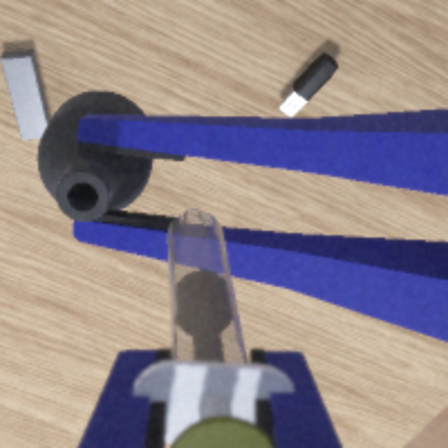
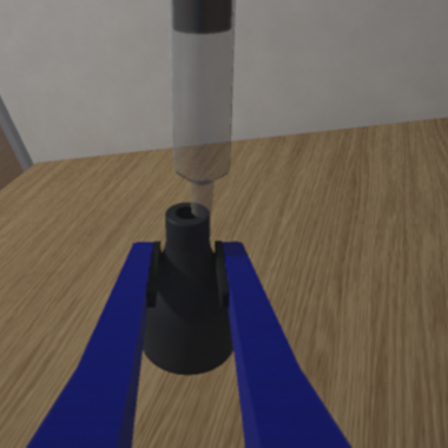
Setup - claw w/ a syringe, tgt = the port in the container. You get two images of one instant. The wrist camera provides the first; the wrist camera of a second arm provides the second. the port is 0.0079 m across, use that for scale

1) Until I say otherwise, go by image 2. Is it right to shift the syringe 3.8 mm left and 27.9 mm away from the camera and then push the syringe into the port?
Yes. It's already straight, so go ahead.
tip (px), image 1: (192, 217)
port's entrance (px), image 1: (82, 197)
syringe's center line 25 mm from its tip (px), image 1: (197, 259)
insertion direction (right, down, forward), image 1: [-0.02, -0.34, 0.94]
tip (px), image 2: (202, 211)
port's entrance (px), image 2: (187, 212)
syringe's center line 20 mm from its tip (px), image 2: (202, 134)
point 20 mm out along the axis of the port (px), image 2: (187, 152)
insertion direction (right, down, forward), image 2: [0.00, 0.91, 0.42]
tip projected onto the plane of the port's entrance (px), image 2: (201, 269)
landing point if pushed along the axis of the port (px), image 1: (192, 193)
